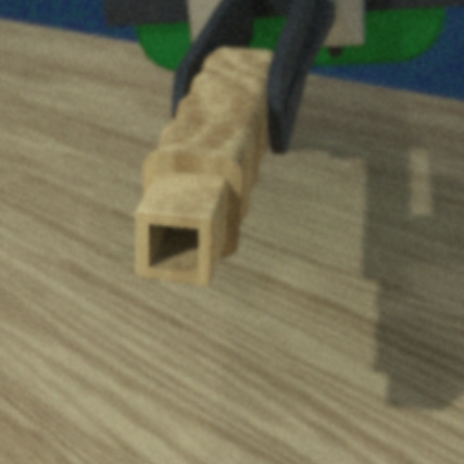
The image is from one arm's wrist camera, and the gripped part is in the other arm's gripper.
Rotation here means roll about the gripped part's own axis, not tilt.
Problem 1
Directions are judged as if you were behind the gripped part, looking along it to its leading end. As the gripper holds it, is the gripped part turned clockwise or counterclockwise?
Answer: counterclockwise
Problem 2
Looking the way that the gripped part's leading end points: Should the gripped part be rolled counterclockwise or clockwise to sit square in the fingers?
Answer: clockwise
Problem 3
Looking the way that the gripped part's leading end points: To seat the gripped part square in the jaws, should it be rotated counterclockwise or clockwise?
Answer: clockwise
